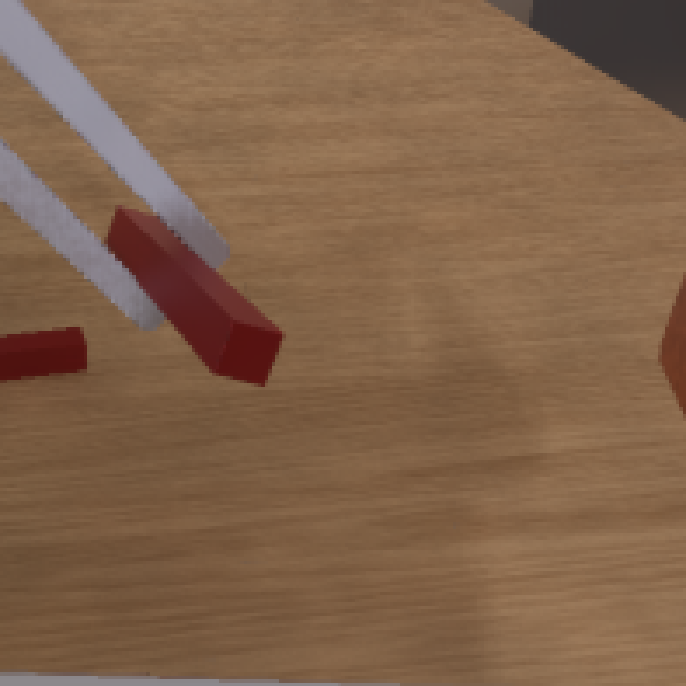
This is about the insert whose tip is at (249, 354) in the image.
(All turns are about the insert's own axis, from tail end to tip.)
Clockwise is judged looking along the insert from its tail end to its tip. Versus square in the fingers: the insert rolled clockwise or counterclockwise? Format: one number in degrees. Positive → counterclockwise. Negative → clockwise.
-28.2
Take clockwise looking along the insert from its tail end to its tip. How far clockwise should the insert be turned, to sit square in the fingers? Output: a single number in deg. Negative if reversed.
-28.2
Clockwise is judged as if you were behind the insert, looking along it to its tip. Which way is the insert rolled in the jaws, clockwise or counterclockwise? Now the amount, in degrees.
Clockwise, 28.2°
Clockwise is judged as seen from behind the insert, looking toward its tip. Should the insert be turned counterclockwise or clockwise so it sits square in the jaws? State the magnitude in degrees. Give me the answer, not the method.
Counterclockwise, 28.2°
